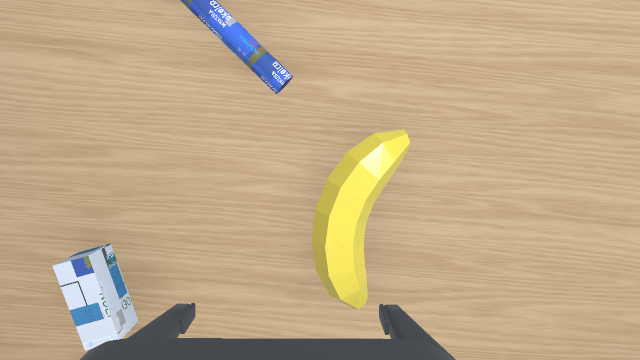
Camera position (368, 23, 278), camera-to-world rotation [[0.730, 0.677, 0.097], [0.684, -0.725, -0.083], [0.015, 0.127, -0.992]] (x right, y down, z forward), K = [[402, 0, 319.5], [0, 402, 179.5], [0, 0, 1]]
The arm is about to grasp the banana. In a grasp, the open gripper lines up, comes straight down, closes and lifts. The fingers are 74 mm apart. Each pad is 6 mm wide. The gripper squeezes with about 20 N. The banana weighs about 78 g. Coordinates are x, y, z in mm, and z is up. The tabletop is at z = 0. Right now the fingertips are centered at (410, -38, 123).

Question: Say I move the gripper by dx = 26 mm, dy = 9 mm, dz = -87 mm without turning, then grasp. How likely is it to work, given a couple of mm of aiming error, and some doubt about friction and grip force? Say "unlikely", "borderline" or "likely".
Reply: unlikely

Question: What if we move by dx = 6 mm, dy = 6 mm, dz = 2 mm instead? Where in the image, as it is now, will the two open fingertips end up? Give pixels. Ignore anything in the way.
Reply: (215, 311) and (400, 312)

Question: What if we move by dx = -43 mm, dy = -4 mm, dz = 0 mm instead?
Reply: (106, 245) and (294, 247)

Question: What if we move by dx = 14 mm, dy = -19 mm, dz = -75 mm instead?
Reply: (229, 291) and (353, 292)
